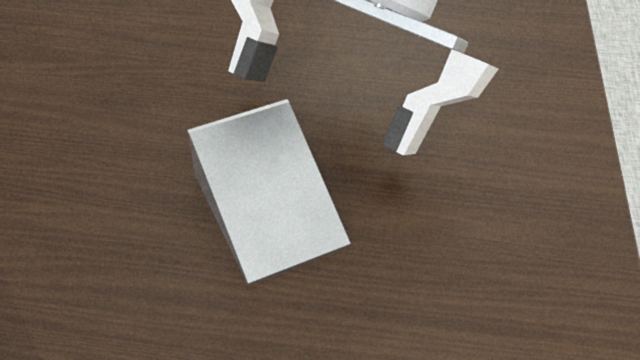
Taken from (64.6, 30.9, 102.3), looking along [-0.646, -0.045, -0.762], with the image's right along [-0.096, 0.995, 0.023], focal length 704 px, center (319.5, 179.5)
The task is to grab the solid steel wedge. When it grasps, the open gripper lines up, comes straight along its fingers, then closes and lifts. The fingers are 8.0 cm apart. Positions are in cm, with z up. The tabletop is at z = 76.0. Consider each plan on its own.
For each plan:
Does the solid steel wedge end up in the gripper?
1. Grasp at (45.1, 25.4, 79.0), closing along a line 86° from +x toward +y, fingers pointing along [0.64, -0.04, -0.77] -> No.
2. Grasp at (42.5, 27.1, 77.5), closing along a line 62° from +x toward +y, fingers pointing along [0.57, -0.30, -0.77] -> No.
